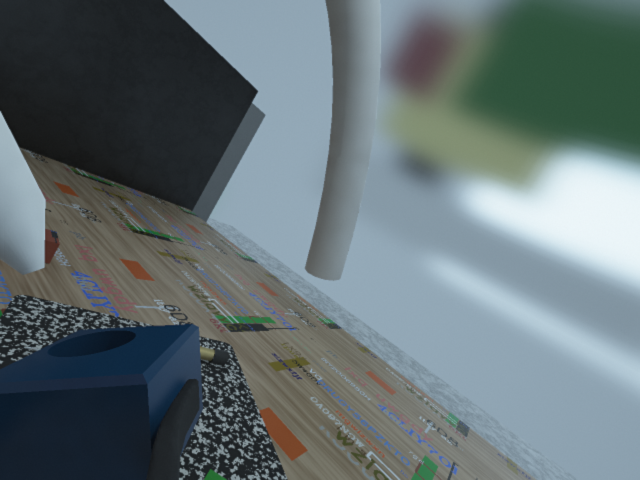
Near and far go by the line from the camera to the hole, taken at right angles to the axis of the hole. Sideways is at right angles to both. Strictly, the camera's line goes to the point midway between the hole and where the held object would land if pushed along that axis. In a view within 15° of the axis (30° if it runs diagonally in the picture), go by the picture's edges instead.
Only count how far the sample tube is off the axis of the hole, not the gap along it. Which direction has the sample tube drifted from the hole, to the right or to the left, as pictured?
It has drifted to the left.
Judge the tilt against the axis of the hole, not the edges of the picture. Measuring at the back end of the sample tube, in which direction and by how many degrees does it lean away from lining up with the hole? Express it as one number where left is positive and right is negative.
+19°
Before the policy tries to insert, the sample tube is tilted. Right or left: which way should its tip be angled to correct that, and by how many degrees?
Left, 19 degrees
